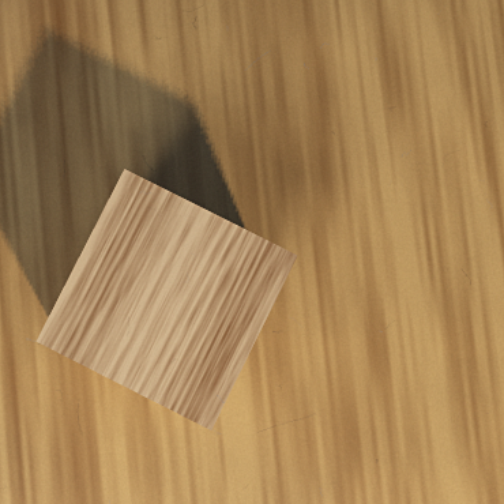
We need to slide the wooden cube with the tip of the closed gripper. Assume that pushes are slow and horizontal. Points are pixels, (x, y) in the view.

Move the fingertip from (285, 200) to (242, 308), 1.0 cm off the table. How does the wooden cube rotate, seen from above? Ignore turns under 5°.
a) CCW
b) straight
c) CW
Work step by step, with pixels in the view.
In the view, it goes mostly down.
The center of mass is at (163, 301).
The push's line passes right of the center of mass.
Pushing down, right of the center of mass, turns it clockwise.
Answer: c
